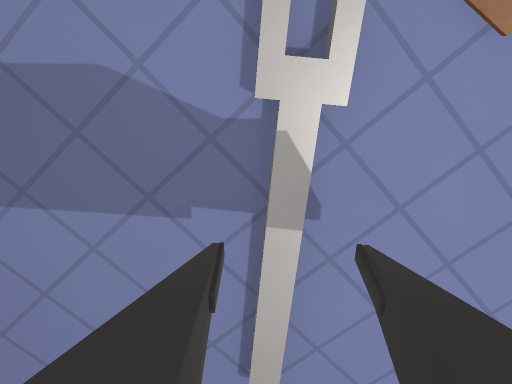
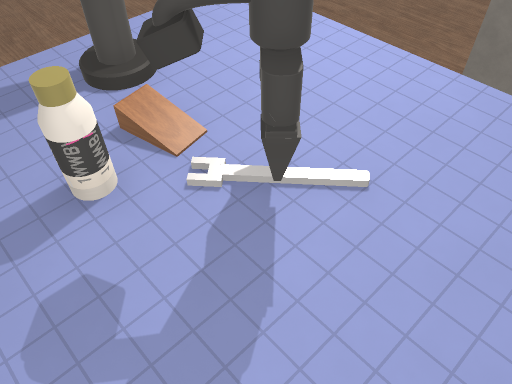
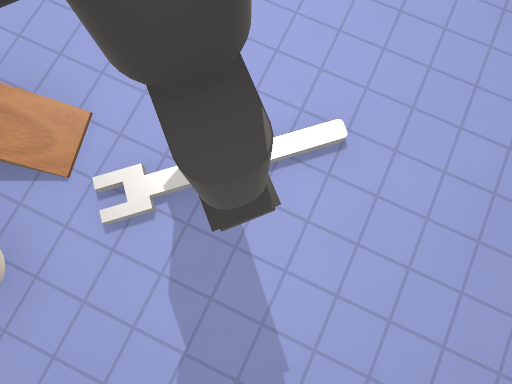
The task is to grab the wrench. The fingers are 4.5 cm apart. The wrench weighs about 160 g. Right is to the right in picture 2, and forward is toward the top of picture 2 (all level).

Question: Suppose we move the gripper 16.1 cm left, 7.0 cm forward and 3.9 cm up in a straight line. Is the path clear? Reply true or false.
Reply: true
